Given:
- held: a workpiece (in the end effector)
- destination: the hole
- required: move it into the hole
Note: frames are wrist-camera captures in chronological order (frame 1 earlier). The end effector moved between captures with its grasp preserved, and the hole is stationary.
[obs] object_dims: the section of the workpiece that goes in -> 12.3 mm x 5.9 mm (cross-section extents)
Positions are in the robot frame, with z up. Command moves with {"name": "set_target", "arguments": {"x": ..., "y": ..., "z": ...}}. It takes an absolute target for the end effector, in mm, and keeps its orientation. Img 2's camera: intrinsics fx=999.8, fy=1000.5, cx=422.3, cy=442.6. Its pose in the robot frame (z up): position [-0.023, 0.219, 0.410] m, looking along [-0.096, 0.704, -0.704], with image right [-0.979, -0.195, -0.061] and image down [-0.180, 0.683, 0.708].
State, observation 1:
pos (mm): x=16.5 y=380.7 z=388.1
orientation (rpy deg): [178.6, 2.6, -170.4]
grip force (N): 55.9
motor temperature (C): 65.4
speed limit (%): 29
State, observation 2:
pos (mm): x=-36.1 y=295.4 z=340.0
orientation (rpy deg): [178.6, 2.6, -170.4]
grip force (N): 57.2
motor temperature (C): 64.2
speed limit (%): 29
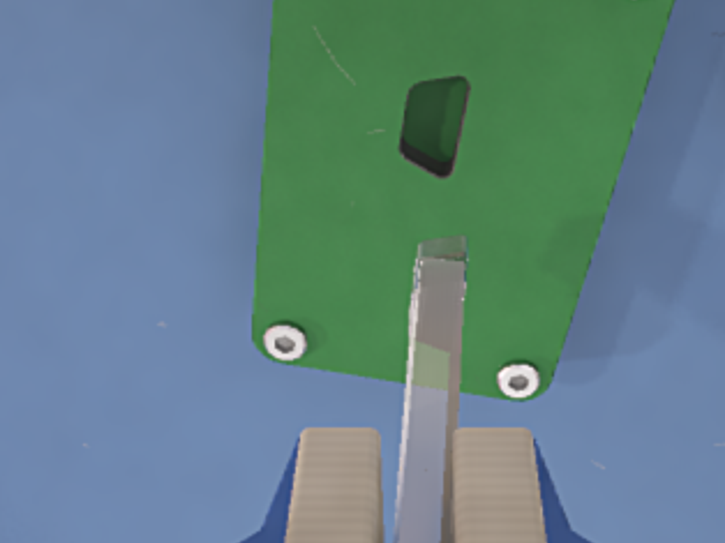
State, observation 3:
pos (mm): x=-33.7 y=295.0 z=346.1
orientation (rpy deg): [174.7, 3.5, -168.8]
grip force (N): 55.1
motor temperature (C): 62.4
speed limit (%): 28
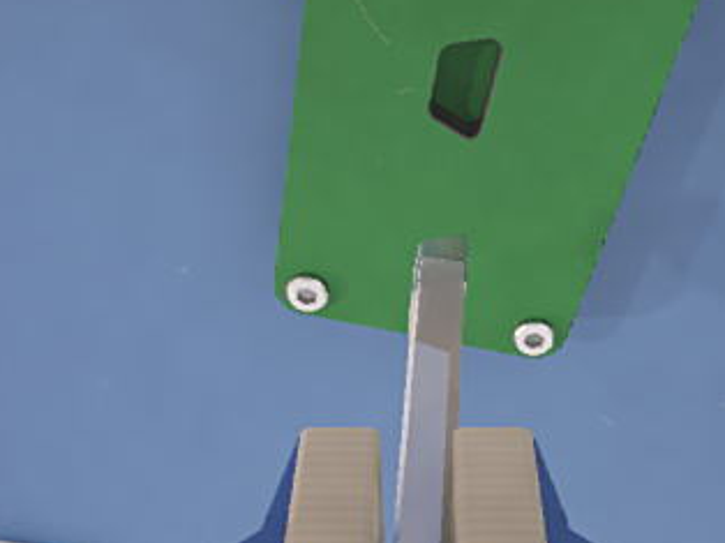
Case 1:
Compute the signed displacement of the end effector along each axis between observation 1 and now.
x=-50.2 y=-85.7 z=-42.0

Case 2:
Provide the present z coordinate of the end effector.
346.1

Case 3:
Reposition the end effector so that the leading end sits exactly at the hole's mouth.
{"name": "set_target", "arguments": {"x": -33.1, "y": 282.3, "z": 323.5}}

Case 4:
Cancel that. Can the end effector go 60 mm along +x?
{"name": "set_target", "arguments": {"x": 26.3, "y": 295.0, "z": 346.1}}
